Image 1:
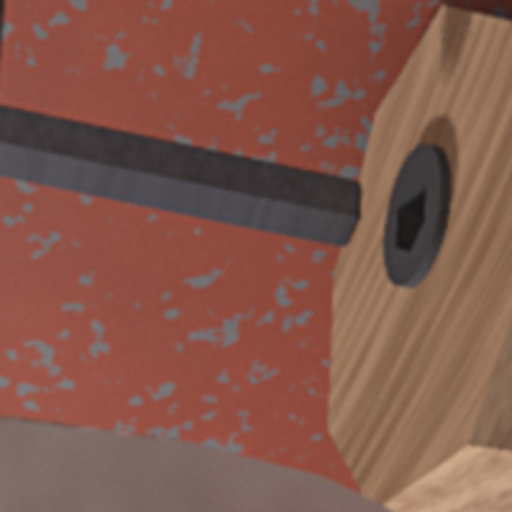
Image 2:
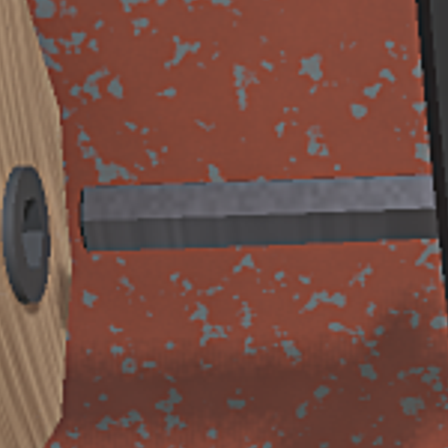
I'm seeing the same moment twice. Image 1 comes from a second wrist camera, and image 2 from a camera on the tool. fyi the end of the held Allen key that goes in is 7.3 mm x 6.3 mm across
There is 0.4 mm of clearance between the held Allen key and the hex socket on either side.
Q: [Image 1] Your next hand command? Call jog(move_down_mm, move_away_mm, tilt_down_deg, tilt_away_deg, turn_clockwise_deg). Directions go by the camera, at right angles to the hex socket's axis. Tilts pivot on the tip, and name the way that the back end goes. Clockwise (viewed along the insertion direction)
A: jog(-1.0, -1.1, 0, 0, 0)
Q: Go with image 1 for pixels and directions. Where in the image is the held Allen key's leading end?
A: (350, 213)
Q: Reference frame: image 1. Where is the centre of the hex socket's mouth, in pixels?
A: (410, 214)
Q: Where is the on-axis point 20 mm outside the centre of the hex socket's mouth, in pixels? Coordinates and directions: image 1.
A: (218, 176)
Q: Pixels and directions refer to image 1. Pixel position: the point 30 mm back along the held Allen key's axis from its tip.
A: (52, 151)
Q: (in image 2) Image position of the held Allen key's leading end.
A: (85, 218)
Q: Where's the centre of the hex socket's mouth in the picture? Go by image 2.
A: (32, 234)
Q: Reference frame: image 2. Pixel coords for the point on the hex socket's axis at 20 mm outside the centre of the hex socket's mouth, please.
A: (223, 227)
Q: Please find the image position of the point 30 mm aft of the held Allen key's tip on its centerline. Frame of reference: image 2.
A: (379, 208)
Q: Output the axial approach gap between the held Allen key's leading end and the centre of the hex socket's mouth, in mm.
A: 5.8 mm
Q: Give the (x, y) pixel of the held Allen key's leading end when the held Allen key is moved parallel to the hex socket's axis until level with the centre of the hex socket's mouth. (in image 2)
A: (30, 220)
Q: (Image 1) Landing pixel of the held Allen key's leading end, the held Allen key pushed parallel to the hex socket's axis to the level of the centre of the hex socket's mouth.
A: (404, 223)
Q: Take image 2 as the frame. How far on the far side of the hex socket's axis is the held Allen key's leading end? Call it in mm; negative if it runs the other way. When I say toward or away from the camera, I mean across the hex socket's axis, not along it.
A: -0.5
